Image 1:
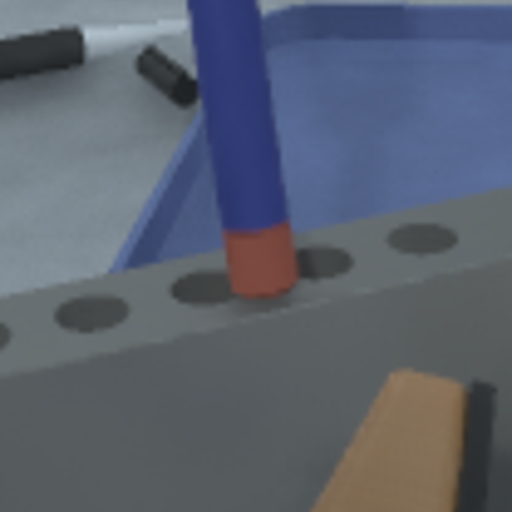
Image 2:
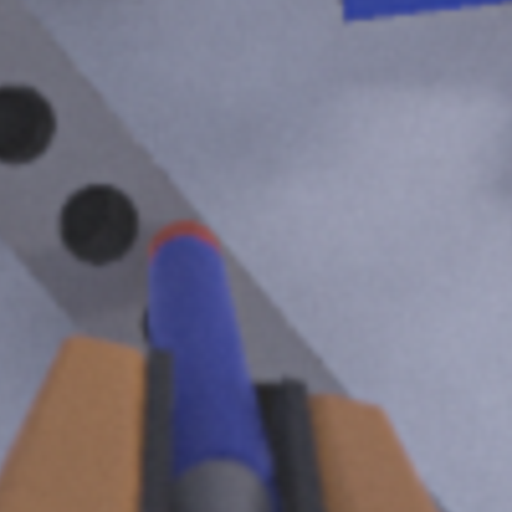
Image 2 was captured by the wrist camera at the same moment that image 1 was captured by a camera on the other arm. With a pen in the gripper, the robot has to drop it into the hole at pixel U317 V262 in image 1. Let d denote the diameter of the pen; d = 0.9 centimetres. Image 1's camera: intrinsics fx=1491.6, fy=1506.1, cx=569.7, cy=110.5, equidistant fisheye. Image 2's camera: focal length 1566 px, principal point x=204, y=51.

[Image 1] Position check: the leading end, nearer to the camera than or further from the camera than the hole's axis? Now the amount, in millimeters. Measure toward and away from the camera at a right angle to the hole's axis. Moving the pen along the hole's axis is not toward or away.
Nearer, 8.6 mm

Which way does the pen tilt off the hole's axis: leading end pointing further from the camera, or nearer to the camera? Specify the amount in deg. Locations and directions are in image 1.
Nearer, 9°

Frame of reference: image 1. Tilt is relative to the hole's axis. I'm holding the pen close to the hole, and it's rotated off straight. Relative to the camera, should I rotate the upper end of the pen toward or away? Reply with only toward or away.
toward

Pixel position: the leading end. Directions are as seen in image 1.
x=266, y=289

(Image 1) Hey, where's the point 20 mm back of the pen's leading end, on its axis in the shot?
x=242, y=140

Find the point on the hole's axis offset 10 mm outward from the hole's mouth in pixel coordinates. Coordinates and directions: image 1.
x=314, y=195

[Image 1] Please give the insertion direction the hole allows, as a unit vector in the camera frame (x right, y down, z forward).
[-0.03, 0.93, 0.36]

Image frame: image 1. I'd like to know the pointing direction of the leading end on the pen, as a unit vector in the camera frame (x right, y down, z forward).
[0.10, 0.97, 0.23]

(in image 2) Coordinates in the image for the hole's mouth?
x=98, y=224

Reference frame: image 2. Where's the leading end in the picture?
x=184, y=254

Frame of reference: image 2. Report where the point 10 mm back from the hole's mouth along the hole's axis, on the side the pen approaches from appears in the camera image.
x=106, y=230

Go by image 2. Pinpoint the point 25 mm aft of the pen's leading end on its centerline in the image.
x=191, y=309

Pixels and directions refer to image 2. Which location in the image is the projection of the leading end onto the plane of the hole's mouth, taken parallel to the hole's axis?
x=183, y=254

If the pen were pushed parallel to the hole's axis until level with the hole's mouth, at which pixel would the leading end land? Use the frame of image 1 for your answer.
x=266, y=295
